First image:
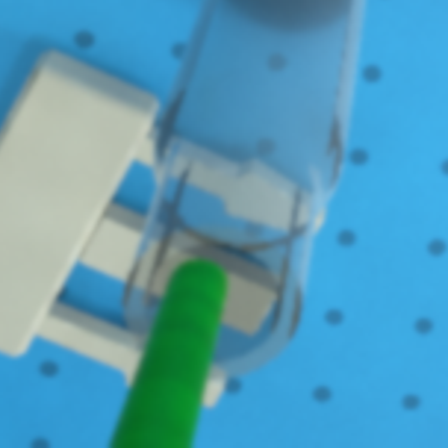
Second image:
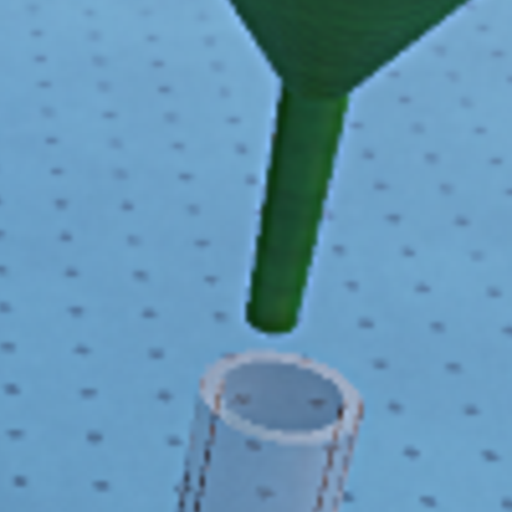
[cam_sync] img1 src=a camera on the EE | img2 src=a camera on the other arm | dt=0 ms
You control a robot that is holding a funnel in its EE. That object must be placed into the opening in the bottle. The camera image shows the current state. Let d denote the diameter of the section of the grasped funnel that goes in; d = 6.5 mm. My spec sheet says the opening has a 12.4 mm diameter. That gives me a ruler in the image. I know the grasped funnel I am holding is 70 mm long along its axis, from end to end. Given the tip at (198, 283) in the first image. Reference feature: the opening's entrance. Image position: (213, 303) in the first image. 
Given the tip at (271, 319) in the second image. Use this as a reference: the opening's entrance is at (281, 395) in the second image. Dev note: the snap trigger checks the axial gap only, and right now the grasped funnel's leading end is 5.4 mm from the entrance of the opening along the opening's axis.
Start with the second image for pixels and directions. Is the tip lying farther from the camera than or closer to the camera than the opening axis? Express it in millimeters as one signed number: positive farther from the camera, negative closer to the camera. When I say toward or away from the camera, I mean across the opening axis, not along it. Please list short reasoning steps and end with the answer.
The second image: tip at (271, 319), opening at (281, 395)
The first image: tip at (198, 283), opening at (213, 303)
Let g be the gap along the axis, d the offset away from the second image's camera, and s the offset to the right in the second image
s ≈ -2.5 mm
In the second image it looks 7.2 mm out along the axis: 0.84 g + 0.55 d = 7.2
In the first image it looks -1.4 mm out along the axis: 0.56 g - 0.82 d + 0.14 s = -1.4
Solving: g = 5.3 mm, d = 4.9 mm
=> 4.9
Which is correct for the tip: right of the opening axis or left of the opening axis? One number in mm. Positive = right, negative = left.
-2.5
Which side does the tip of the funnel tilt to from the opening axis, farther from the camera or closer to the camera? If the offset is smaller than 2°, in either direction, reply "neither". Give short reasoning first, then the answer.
If it were straight, the funnel would be seen about 59° from end-on
It's seen about 56° from end-on
Its back end leans 59 - 56 = 3° closer to the camera, so its tip points farther from the camera
=> Farther
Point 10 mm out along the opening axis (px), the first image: (196, 370)
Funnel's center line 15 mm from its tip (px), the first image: (165, 396)
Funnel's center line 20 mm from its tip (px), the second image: (304, 145)
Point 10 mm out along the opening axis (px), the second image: (299, 311)
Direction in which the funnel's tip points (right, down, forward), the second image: [0.00, 0.77, 0.64]
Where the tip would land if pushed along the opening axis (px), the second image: (261, 364)
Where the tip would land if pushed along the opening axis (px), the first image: (207, 250)
